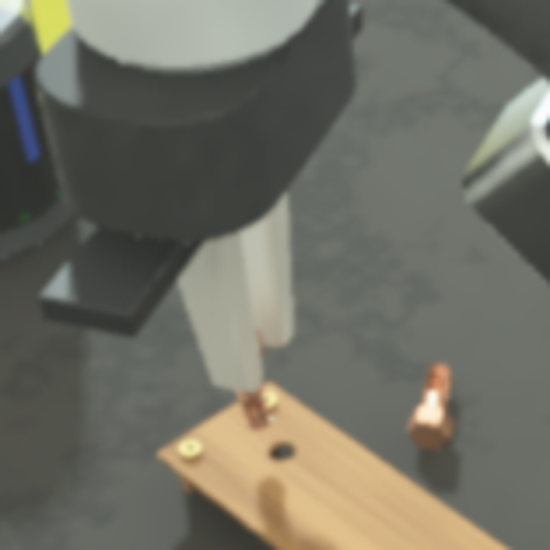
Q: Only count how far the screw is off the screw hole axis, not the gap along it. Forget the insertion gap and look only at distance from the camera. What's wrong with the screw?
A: Too far from the camera.

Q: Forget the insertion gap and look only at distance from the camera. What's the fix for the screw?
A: Move it toward the camera.

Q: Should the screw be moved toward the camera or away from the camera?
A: toward the camera

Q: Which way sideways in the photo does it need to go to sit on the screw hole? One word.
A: right
